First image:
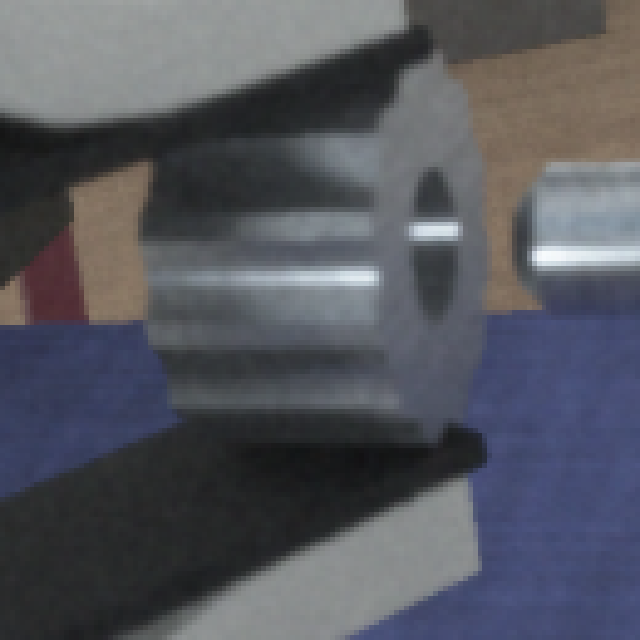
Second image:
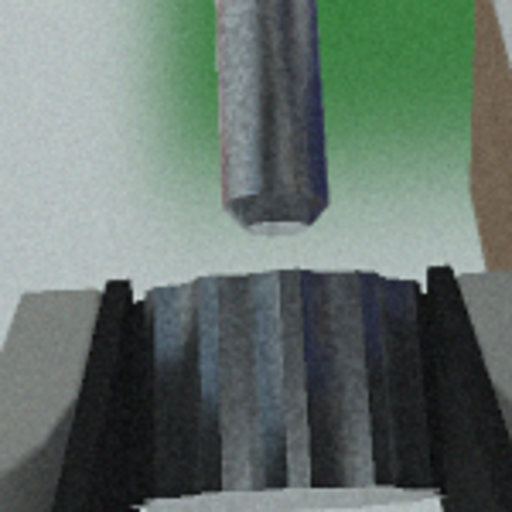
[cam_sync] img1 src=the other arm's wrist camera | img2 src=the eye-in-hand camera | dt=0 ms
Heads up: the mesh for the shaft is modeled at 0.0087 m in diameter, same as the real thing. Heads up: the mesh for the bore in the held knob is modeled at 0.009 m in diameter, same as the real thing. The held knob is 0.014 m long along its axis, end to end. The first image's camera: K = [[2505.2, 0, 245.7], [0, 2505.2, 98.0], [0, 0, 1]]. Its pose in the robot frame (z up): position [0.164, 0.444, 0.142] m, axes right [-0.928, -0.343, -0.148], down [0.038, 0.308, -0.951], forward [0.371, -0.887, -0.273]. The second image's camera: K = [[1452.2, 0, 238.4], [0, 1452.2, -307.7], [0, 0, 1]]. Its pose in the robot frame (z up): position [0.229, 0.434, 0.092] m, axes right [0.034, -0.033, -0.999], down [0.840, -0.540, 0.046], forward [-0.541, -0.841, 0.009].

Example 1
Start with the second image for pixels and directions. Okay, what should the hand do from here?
It's lined up and straight, so guide it straight on.
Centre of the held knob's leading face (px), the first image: (434, 244)
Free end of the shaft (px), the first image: (523, 242)
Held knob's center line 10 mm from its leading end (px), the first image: (273, 247)
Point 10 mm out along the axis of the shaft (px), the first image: (358, 245)
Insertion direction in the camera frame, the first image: [0.93, -0.04, -0.37]
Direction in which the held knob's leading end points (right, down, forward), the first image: [0.93, -0.04, -0.37]
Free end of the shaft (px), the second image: (276, 229)
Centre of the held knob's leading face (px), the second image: (280, 300)
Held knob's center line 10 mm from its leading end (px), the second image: (286, 444)
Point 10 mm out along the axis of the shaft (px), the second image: (283, 366)
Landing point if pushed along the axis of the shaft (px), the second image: (276, 228)
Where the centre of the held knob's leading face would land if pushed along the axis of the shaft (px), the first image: (523, 242)
